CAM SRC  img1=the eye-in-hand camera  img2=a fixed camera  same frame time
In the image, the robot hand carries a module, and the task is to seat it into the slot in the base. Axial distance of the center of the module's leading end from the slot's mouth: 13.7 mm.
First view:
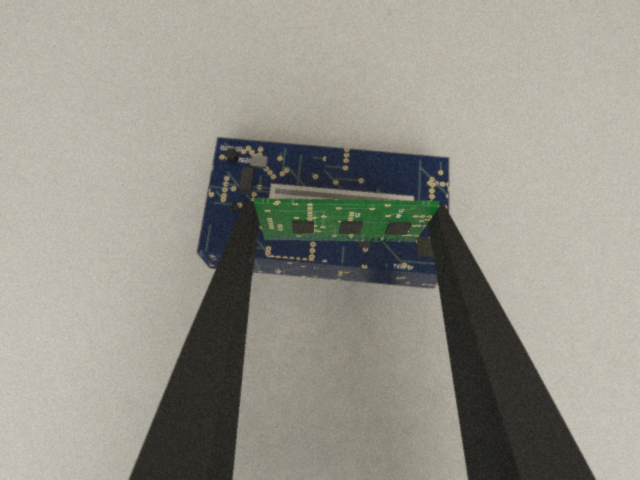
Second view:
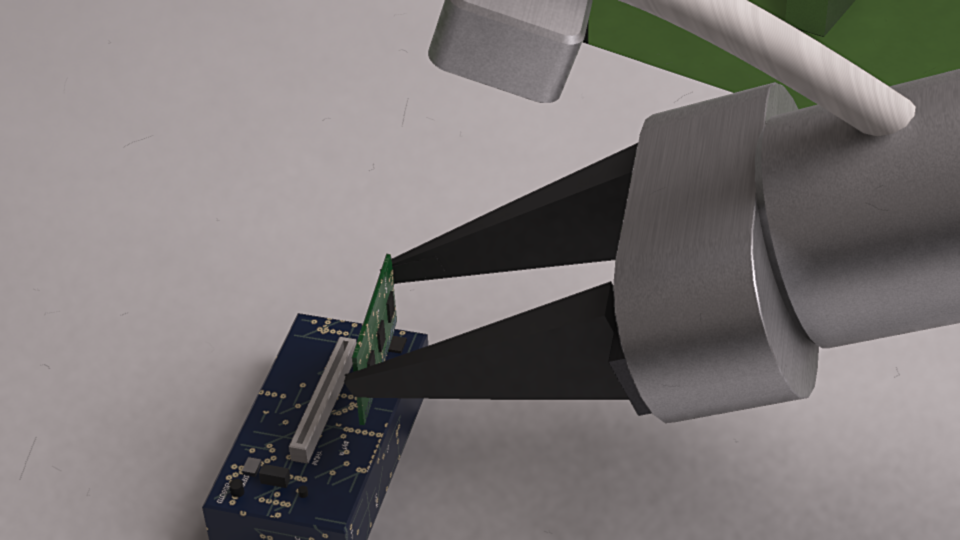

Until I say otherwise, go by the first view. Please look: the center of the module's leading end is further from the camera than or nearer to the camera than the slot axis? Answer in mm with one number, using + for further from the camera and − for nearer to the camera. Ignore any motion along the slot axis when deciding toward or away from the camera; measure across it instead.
-21
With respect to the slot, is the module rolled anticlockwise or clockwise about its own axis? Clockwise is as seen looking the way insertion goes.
Anticlockwise
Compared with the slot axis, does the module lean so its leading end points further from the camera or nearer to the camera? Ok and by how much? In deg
0 deg
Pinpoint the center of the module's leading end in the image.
(339, 238)
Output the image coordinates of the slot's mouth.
(341, 196)
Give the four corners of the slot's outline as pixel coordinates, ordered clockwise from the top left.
(275, 188), (408, 200), (408, 205), (274, 193)
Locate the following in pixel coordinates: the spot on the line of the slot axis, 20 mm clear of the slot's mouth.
(345, 172)
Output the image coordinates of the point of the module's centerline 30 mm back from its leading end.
(346, 203)
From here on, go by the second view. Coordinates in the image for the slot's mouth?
(323, 390)
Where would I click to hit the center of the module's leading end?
(379, 371)
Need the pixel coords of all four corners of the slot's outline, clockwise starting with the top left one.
(343, 340), (349, 341), (302, 444), (296, 442)
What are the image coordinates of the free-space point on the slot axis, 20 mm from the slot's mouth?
(317, 348)
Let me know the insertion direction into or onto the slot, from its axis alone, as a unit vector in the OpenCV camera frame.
[0.04, 0.74, 0.67]
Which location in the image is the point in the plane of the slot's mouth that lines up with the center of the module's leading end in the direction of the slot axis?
(382, 400)
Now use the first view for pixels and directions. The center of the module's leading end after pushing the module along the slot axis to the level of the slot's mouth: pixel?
(337, 250)
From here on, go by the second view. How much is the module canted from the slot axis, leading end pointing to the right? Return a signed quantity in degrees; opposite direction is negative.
0
